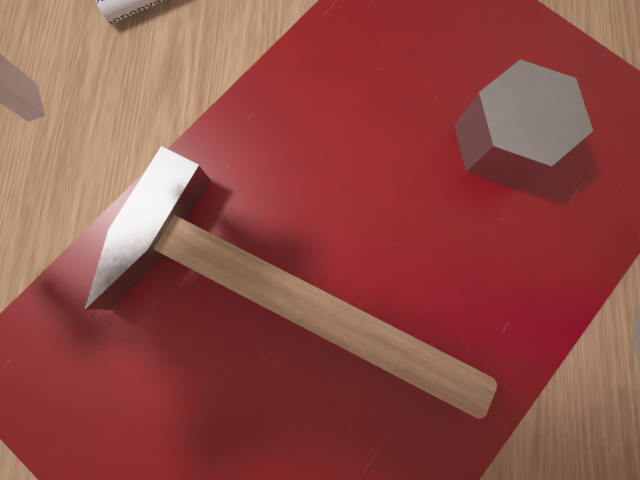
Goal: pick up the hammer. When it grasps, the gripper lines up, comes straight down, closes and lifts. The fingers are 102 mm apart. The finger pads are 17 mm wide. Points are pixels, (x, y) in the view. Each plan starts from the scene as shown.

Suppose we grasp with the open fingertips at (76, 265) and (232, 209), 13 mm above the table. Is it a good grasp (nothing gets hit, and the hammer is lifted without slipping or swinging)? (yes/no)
no

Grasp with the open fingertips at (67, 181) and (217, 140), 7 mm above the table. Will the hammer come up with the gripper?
No
